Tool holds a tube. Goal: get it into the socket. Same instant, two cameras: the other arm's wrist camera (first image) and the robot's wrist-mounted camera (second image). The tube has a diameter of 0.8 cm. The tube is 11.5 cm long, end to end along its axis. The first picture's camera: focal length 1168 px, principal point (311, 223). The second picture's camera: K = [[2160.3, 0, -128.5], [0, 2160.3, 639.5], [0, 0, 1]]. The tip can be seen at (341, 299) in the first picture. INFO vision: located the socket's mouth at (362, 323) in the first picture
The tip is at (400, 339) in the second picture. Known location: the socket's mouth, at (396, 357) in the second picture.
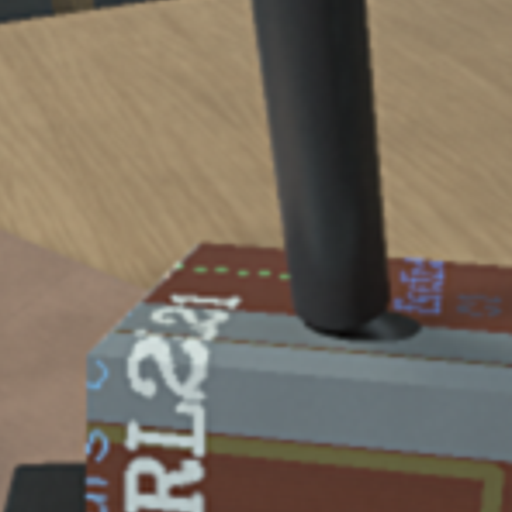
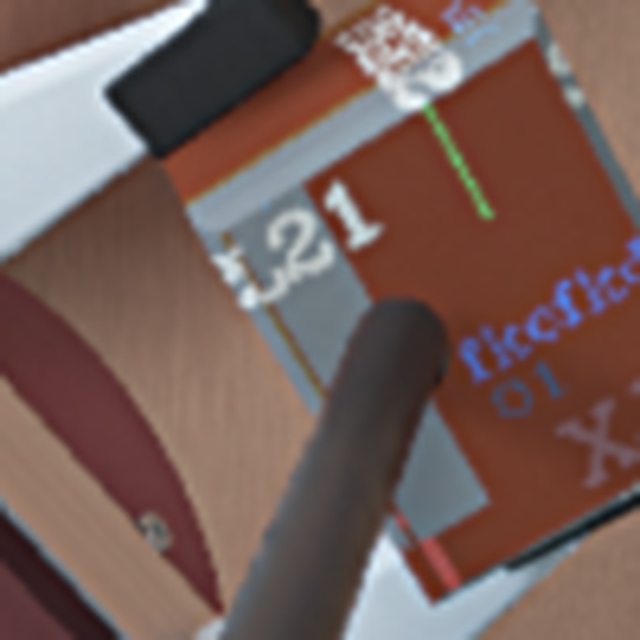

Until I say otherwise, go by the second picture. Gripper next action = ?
Tilt the tube's back end 20 degrees right and 6 degrees toward the top of the picture, pivoting on its tip. Shift the tube 2 mm toward the bottom of the picture. Then guide it straight in.
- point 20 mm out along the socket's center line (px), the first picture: (377, 71)
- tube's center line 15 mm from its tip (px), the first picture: (323, 134)
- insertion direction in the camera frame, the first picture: [-0.05, 0.97, 0.22]
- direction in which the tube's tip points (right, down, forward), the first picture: [0.10, 0.85, 0.52]
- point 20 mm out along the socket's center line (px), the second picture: (449, 436)
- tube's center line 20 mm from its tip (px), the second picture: (361, 437)
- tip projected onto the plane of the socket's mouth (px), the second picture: (396, 333)
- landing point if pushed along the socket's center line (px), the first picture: (340, 318)
